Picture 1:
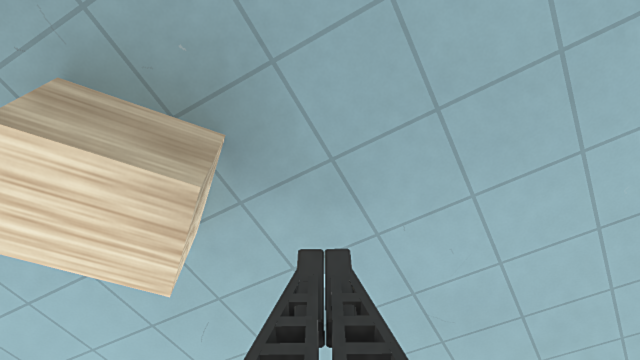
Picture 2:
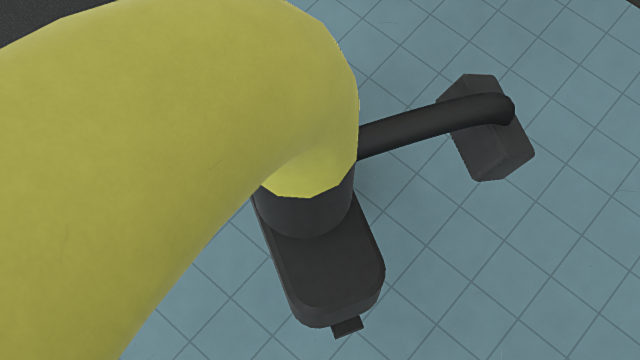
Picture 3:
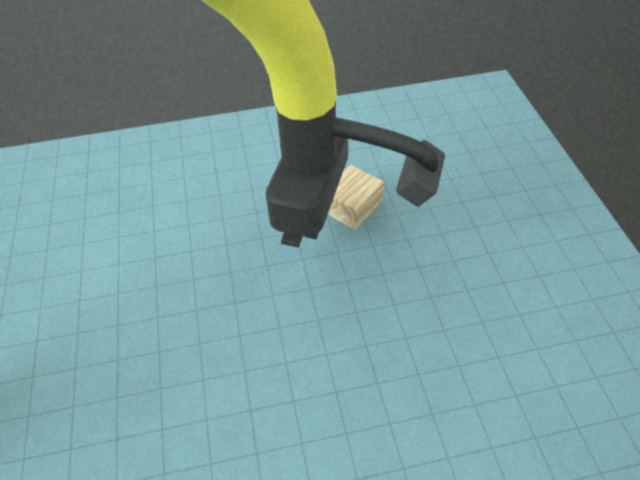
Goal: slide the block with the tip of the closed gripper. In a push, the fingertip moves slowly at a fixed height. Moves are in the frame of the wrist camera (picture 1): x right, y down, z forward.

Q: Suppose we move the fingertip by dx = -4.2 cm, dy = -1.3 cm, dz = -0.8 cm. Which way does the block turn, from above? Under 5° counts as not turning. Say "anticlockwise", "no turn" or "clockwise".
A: no turn

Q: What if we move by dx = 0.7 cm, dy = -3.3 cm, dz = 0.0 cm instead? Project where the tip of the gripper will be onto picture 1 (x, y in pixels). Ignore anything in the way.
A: (348, 151)
